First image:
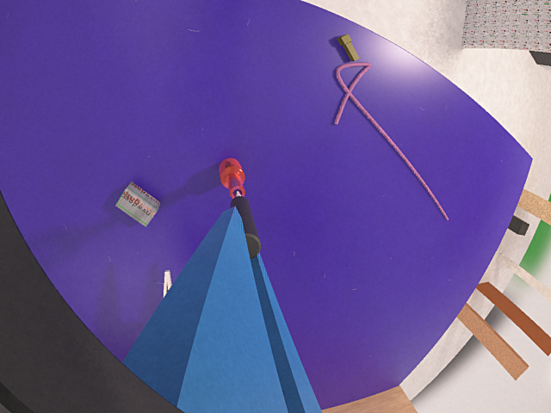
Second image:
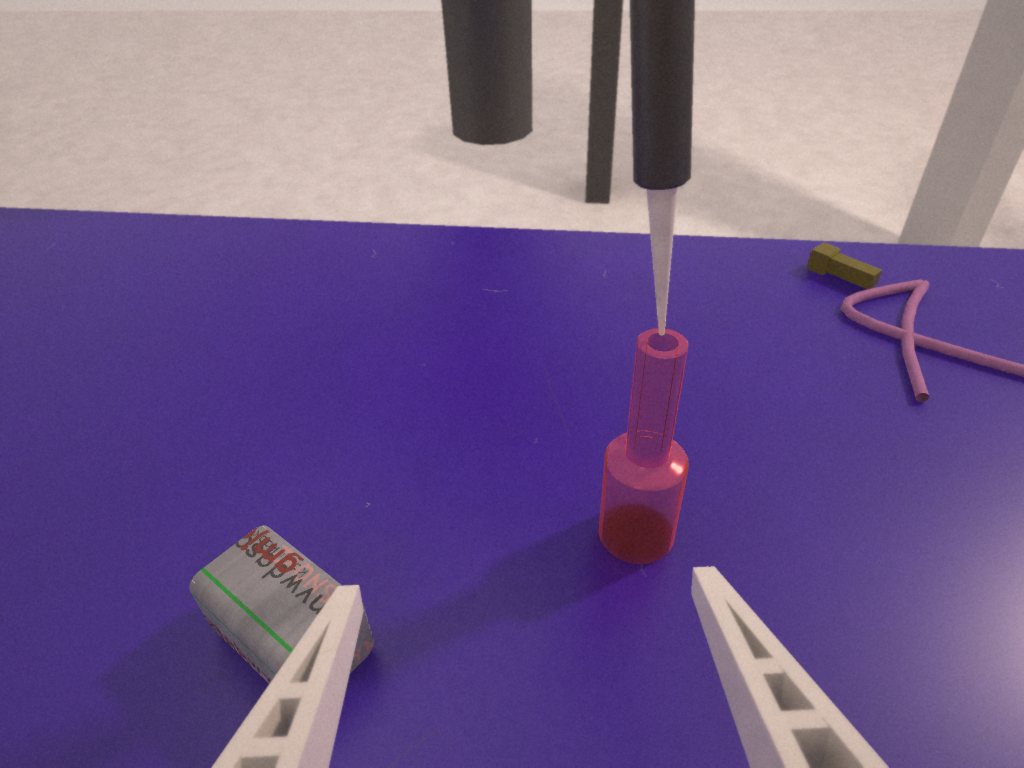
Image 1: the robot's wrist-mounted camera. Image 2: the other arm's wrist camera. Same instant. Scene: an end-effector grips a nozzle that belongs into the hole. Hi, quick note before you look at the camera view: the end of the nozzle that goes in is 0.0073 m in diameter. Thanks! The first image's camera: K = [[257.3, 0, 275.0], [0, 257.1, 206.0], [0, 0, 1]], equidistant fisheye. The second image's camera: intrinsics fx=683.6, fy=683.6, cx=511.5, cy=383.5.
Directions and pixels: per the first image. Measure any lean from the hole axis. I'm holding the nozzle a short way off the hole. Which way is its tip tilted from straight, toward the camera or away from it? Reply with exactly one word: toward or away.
away
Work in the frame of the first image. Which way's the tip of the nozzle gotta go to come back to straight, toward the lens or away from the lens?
Toward
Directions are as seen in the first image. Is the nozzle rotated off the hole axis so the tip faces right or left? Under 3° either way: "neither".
neither
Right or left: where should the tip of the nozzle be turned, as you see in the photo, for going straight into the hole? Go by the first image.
left
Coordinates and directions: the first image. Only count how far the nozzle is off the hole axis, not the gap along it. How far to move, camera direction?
1.7 mm away from the camera.
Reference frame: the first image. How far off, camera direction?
1.7 mm too close to the camera.
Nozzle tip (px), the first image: (237, 191)
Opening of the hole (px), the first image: (237, 193)
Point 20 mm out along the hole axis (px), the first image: (240, 202)
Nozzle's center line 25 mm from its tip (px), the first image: (238, 199)
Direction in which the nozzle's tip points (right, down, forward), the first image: [-0.17, -0.28, 0.94]
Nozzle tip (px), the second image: (661, 334)
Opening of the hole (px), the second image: (662, 342)
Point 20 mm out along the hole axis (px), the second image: (671, 276)
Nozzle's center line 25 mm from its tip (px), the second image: (661, 244)
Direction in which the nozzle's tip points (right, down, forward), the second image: [0.12, 0.84, 0.53]
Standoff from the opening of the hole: 1.3 mm
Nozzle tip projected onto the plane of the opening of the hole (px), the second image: (661, 338)
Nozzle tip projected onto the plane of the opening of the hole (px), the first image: (237, 191)
